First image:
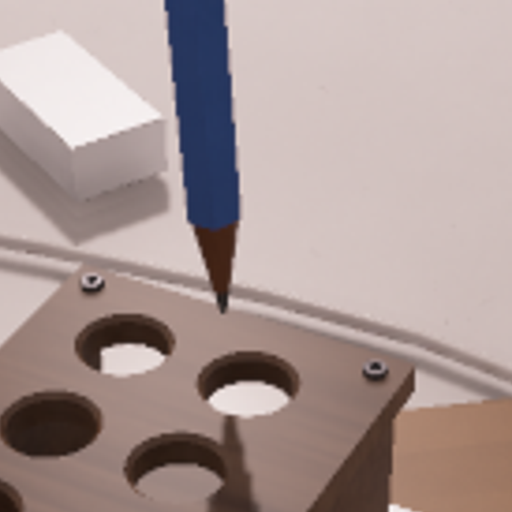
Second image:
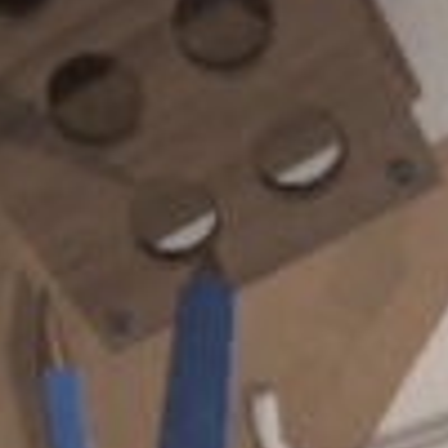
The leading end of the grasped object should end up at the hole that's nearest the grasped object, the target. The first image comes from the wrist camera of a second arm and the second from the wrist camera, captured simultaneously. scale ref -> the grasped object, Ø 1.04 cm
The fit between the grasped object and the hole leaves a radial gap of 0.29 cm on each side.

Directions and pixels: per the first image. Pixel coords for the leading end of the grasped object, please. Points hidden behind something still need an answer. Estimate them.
(223, 312)

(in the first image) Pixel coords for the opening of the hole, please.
(248, 382)

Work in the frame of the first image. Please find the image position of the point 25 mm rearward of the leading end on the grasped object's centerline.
(212, 193)

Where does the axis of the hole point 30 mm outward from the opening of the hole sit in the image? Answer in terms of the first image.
(246, 239)

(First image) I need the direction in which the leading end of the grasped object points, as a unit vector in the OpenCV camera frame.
[0.07, 0.65, 0.76]

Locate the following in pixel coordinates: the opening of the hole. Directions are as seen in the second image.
(169, 223)

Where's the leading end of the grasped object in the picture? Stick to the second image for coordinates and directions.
(212, 248)

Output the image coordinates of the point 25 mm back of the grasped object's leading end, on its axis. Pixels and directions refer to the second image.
(206, 310)

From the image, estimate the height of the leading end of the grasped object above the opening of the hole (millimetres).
10.5

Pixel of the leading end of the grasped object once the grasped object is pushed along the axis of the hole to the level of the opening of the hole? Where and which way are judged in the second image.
(213, 222)

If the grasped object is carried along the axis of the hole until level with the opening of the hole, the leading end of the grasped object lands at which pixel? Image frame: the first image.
(224, 360)

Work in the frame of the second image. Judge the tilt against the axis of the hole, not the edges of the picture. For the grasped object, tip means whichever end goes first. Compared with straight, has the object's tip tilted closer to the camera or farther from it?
Farther from the camera.

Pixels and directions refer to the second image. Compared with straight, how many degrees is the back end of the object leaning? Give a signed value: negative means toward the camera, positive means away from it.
-4°

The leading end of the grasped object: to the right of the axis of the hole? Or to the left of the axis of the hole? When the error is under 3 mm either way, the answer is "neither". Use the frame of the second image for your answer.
right

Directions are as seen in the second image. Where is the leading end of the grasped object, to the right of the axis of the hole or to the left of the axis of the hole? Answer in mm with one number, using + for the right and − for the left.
7.8

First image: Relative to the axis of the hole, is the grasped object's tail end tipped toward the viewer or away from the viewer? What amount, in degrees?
3° toward
